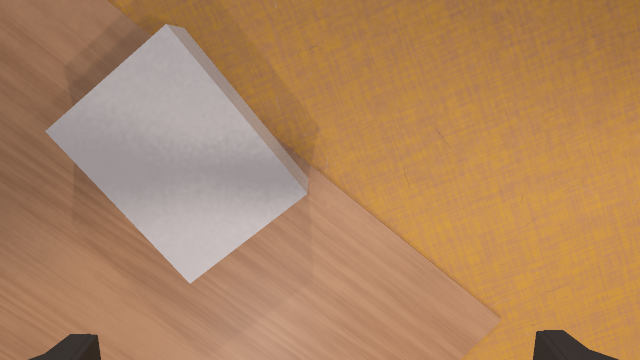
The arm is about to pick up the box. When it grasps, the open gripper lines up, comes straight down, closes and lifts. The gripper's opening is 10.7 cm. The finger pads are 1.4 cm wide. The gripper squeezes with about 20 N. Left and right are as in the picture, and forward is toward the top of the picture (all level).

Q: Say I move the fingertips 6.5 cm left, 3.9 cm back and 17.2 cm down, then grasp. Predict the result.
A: It slips out as the fingers close.
